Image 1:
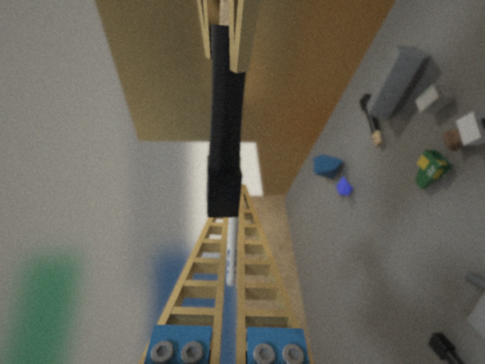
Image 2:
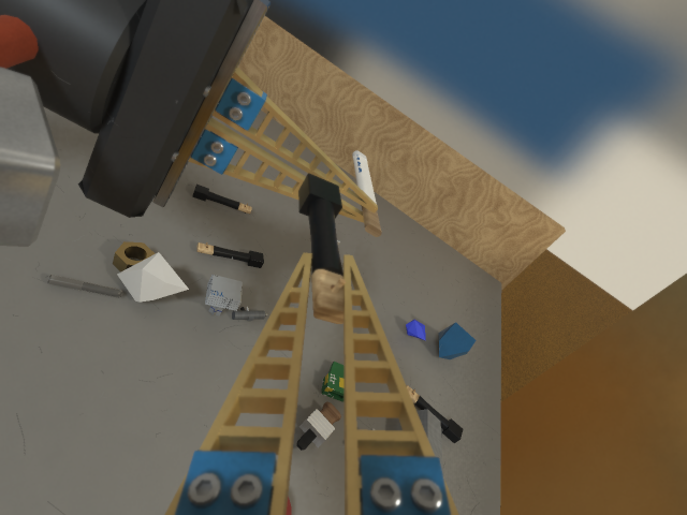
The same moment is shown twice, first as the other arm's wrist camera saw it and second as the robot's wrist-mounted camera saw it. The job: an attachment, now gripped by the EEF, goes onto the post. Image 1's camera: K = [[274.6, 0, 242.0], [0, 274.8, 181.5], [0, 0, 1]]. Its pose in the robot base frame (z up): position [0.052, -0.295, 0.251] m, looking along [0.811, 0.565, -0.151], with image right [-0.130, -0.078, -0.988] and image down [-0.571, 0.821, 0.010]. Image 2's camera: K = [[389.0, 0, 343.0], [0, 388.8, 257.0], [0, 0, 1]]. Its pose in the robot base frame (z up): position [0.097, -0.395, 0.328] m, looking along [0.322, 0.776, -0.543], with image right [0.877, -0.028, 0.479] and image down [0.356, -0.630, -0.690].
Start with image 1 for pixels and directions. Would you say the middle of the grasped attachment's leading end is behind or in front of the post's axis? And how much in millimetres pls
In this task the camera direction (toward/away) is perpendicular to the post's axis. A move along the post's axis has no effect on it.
38.6 mm in front
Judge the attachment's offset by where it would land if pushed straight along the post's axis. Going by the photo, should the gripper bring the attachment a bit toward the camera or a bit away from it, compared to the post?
A bit away from the camera, 38.6 mm.
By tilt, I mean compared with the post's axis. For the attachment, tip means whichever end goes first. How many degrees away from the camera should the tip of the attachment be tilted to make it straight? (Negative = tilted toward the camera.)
6°
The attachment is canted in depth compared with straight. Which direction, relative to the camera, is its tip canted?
Toward the camera
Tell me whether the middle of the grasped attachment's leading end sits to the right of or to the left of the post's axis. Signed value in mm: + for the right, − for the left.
-5.9
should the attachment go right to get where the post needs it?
yes
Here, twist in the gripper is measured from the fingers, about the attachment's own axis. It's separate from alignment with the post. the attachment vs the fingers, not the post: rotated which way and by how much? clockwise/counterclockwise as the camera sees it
clockwise, 26°
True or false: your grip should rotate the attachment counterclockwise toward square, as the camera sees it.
True
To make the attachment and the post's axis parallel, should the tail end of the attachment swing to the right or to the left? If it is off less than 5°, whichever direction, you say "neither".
neither
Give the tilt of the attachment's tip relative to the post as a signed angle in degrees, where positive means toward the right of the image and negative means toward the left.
-2°
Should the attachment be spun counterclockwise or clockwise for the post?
Clockwise
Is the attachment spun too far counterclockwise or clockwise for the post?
Counterclockwise
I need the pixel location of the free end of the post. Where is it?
(236, 159)
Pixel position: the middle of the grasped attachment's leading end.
(221, 205)
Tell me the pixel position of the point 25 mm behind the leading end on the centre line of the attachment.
(224, 145)
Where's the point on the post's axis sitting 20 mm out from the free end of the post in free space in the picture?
(237, 123)
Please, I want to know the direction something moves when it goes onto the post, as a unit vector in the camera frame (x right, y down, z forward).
[-0.05, 0.82, 0.57]
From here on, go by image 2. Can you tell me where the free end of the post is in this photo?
(373, 231)
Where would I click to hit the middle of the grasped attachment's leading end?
(318, 188)
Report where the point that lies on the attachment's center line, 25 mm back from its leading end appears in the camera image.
(321, 219)
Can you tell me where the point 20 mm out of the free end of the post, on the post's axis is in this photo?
(377, 253)
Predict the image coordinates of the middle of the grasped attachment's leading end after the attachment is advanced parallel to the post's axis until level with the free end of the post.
(318, 187)
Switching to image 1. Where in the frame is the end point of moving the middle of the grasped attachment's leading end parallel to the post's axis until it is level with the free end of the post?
(221, 208)
